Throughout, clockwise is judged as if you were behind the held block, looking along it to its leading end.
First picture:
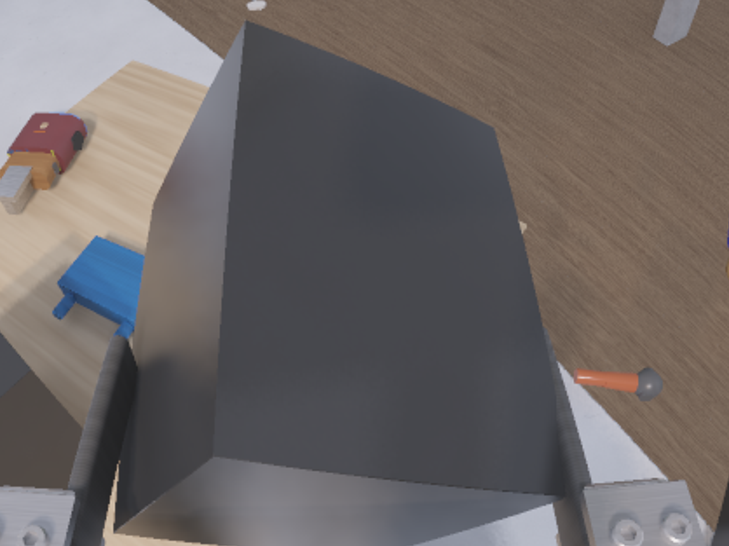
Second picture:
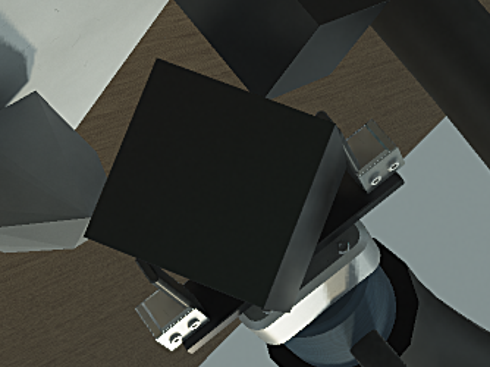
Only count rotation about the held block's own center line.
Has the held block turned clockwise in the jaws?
yes

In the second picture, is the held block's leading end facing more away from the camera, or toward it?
toward

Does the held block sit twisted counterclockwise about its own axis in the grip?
no
